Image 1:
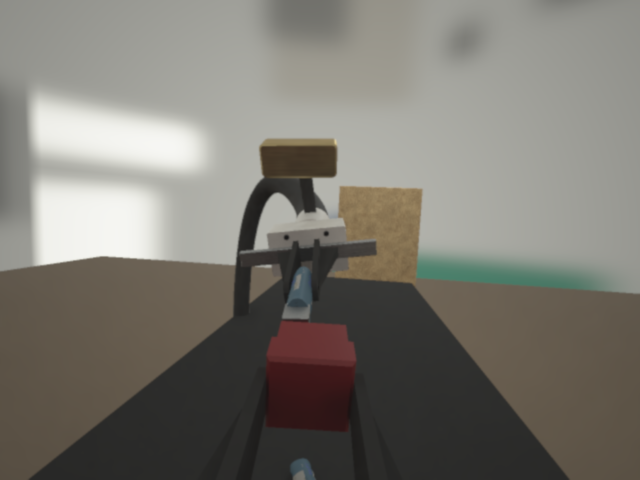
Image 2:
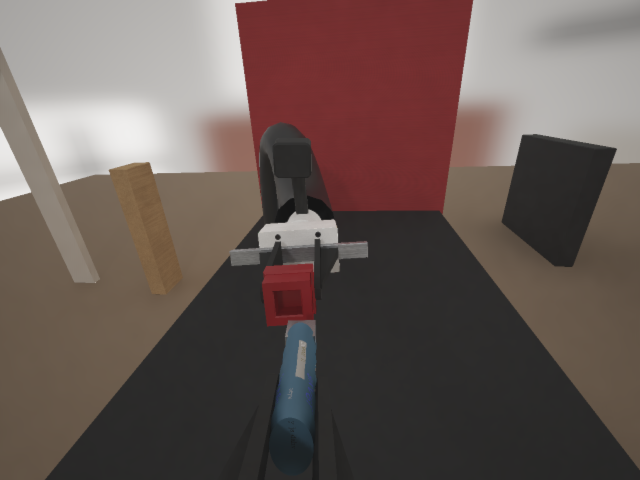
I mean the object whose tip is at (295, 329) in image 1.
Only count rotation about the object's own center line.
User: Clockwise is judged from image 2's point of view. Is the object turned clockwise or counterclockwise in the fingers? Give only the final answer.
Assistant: Counterclockwise
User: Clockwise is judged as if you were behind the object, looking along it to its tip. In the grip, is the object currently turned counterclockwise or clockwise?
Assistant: Counterclockwise
